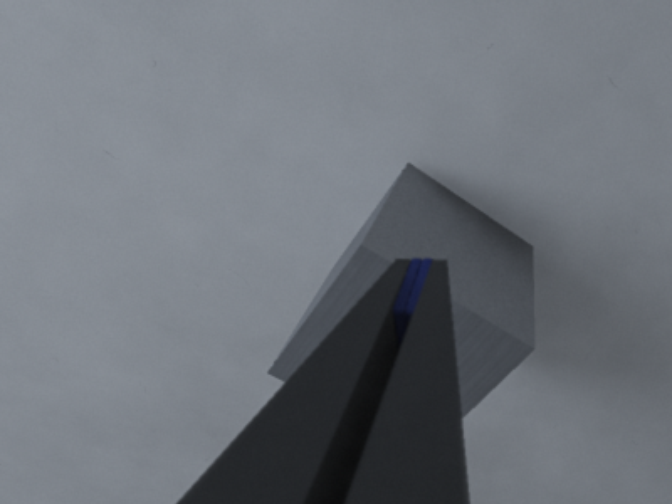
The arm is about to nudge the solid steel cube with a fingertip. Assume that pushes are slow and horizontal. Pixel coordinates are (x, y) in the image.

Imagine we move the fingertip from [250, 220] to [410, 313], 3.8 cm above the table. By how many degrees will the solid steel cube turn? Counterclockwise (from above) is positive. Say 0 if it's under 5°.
0

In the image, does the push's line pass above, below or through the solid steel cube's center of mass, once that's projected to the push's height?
Through it

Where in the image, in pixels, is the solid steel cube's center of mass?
[417, 301]

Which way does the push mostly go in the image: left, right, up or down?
right
